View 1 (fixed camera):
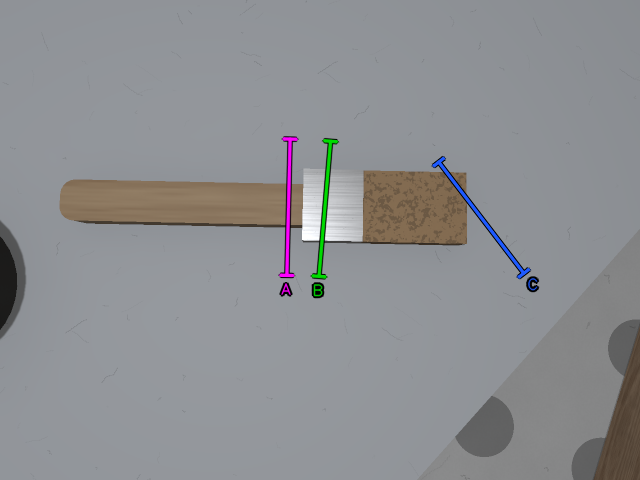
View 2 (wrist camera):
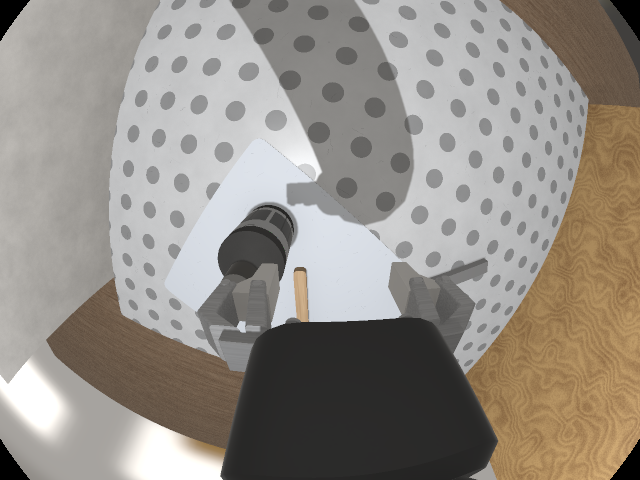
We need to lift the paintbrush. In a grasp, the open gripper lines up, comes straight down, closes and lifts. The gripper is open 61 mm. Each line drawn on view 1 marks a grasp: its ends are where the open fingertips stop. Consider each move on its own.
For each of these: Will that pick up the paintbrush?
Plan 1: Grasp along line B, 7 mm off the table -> Yes
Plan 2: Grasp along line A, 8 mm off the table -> Yes
